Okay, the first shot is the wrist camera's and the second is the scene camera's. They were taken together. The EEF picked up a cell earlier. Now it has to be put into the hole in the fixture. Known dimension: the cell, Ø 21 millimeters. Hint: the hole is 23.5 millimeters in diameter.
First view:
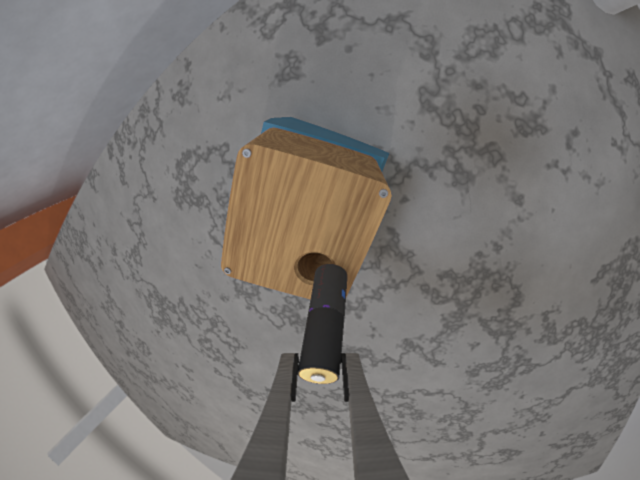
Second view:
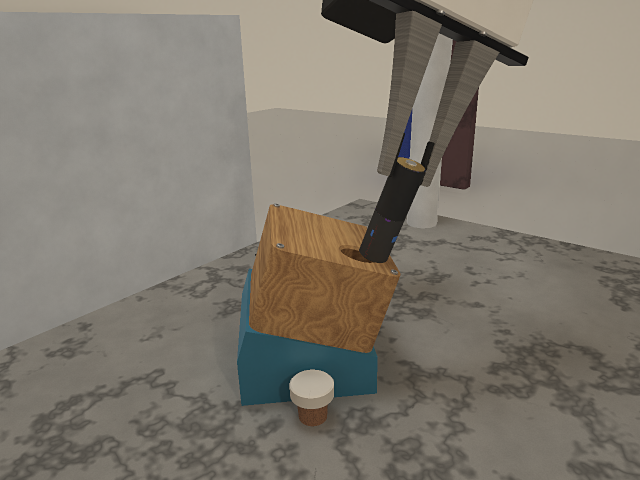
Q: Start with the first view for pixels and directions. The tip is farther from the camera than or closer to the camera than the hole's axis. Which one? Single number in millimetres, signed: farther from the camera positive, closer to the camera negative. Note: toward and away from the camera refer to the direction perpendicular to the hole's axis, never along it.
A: 2.2

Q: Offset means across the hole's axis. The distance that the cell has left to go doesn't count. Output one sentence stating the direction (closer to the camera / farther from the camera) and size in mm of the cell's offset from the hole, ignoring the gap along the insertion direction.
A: The cell is 2.2 mm farther from the camera.

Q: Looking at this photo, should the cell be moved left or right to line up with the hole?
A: It should be moved left.

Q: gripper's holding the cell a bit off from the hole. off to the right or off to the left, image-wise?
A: to the right

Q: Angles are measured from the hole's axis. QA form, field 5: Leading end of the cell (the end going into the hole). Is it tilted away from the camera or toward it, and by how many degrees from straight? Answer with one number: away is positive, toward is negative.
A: -9.6°

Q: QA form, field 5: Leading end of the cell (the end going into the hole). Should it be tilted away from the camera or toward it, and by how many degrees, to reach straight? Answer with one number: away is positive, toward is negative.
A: 9.6°

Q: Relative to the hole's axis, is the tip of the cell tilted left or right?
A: Right

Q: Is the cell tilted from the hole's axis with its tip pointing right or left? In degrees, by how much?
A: Right, 3.0°
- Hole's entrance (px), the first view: [315, 269]
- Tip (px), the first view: [331, 275]
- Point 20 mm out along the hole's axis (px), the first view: [312, 289]
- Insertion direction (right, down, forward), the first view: [0.06, -0.51, 0.86]
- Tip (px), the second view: [373, 254]
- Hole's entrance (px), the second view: [357, 253]
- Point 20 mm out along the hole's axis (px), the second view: [366, 227]
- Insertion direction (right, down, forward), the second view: [-0.28, 0.90, 0.33]
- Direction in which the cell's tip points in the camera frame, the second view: [-0.29, 0.83, 0.49]
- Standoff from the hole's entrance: 1.8 mm
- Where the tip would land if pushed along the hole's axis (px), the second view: [372, 256]
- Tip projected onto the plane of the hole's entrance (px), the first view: [331, 273]

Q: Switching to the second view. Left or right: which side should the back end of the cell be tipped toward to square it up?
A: Left

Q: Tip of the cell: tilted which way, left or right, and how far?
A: 2.4° to the left
